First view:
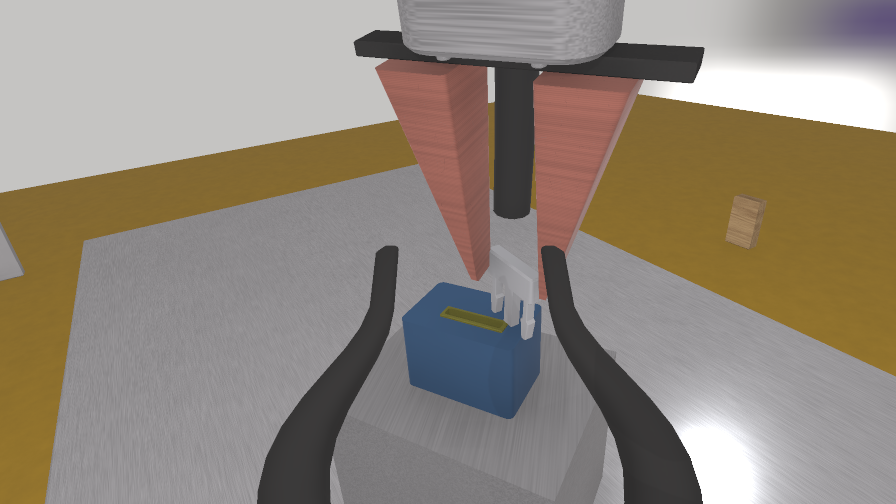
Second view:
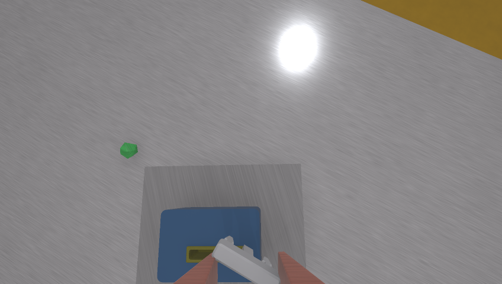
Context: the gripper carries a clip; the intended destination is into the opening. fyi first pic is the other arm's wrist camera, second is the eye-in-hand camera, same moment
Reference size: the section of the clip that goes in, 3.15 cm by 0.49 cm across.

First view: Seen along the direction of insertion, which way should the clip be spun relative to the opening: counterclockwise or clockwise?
It should be spun counterclockwise.
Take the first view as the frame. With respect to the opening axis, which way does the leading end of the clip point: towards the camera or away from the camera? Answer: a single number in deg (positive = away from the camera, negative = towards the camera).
3
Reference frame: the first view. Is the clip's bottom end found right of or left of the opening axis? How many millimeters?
Right, 19.2 mm
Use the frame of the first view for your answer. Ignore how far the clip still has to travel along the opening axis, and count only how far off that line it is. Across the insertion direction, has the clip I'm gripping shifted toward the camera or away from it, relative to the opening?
It has shifted toward the camera.
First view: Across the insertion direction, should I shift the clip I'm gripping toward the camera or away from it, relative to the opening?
I should shift it away from the camera.
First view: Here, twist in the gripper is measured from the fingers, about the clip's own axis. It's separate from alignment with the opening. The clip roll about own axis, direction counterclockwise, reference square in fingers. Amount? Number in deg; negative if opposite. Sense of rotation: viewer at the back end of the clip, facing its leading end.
-30
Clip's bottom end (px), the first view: x=511, y=322
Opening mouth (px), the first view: x=473, y=317
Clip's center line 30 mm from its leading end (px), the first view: x=513, y=273
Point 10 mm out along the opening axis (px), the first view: x=472, y=301
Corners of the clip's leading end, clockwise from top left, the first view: x=491, y=310, x=498, y=307, x=532, y=336, x=524, y=340
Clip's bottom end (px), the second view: x=246, y=250
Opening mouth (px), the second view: x=214, y=254
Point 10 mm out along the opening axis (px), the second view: x=211, y=258
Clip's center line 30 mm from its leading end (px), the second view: x=246, y=264
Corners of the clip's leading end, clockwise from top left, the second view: x=228, y=235, x=268, y=258, x=264, y=266, x=224, y=242
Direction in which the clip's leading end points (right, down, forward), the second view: [-0.02, 0.18, 0.98]
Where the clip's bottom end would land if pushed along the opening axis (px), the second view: x=246, y=250
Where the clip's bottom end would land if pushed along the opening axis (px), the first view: x=511, y=324
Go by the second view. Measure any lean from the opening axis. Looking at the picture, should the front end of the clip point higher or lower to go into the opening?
lower
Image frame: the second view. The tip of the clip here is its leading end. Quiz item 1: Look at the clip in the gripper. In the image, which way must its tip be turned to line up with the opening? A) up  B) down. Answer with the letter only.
B
